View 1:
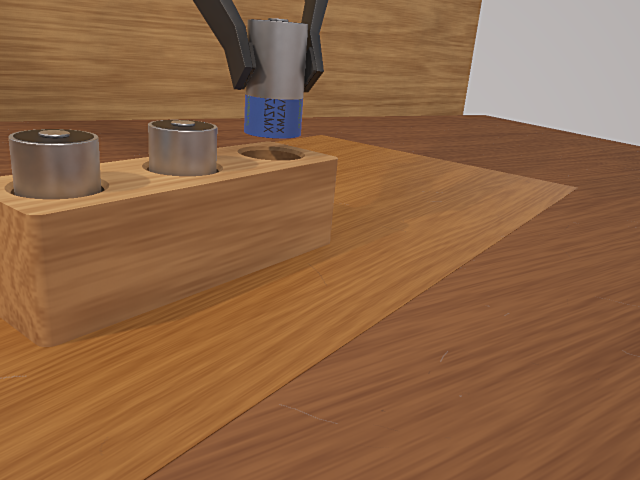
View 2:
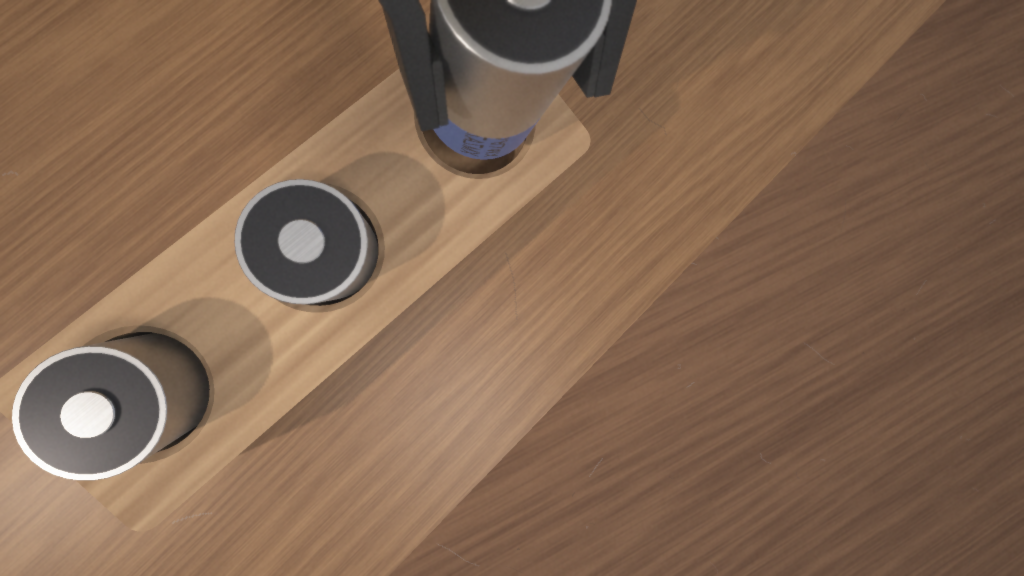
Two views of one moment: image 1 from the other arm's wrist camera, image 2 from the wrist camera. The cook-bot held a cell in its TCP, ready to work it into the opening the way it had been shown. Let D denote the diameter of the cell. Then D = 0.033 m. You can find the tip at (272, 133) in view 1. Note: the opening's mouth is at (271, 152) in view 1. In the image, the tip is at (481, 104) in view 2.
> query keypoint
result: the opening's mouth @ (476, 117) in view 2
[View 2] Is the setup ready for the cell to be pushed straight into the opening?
Yes. It's lined up and straight, so guide it straight in.
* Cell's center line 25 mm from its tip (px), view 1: (274, 89)
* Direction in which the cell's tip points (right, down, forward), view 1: [-0.08, 0.94, 0.34]
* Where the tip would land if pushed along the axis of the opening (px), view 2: (476, 117)
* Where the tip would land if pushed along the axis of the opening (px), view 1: (271, 152)
